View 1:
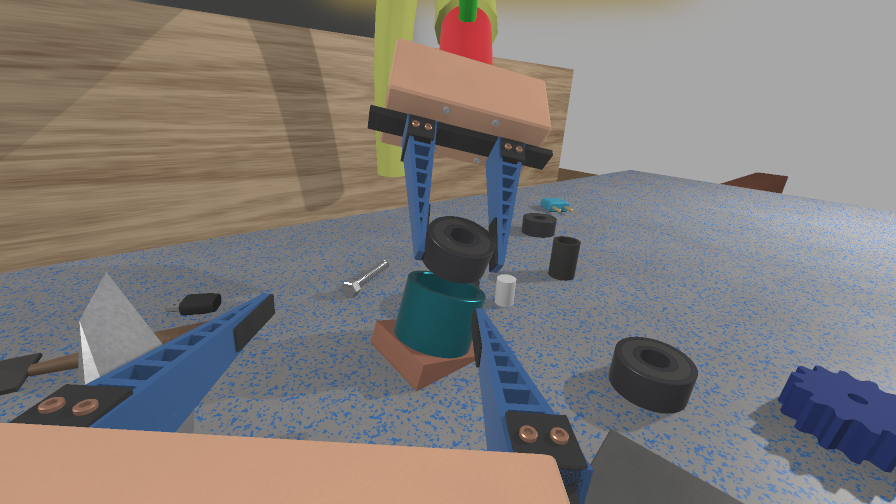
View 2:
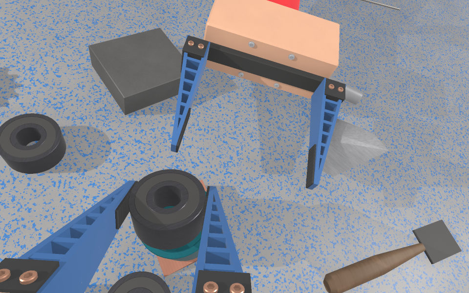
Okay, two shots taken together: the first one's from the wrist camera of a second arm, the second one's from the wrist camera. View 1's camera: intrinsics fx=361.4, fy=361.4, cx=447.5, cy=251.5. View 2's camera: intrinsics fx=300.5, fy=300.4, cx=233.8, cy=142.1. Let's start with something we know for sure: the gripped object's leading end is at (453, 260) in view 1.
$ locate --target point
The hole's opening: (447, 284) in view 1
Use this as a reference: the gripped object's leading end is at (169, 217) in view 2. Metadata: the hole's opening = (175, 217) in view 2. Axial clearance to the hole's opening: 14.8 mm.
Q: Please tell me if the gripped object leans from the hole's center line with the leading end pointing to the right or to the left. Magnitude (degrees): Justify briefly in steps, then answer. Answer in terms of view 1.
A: Leading end at (453, 260)
10 mm back along its center line: (458, 247)
If it were straight, that would be at (458, 244)
The difference has a component of 0.9 px to the right
At about 1.69 px/mm, that's 0.9 / 1.69 = 0.5 mm
Its rear end leans asin(0.5 / 10) = 3° that way, so its leading end points to the left
Final answer: 3 deg left
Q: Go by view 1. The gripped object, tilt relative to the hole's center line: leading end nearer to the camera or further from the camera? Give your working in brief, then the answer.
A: If it were straight, the gripped object would be seen about 78° from end-on
It's seen about 53° from end-on
Its rear end leans 78 - 53 = 25° nearer to the camera, so its leading end points further from the camera
Final answer: Further
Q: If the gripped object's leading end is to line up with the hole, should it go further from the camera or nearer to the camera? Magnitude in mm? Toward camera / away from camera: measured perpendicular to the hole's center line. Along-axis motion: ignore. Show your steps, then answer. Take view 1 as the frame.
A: View 1: leading end at (453, 260), hole at (447, 284)
View 2: leading end at (169, 217), hole at (175, 217)
Let g be the gap along the axis, d the offset away from view 1's camera, and s the offset to the right in view 1
s ≈ -0.4 mm
In view 1 it looks 15.0 mm out along the axis: 0.96 g + 0.27 d = 15.0
In view 2 it looks 2.1 mm across the axis (down is positive): 0.92 d + 0.39 s = 2.1
Solving: g = 14.9 mm, d = 2.5 mm
Final answer: 2.5 mm nearer
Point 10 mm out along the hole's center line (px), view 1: (451, 269)
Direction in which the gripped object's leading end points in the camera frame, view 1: [-0.26, 0.77, 0.58]
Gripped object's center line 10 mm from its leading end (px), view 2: (168, 206)
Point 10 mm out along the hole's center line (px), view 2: (172, 214)
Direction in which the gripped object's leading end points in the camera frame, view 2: [-0.08, 0.74, 0.67]
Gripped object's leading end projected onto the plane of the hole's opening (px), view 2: (174, 221)
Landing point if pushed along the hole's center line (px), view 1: (446, 283)
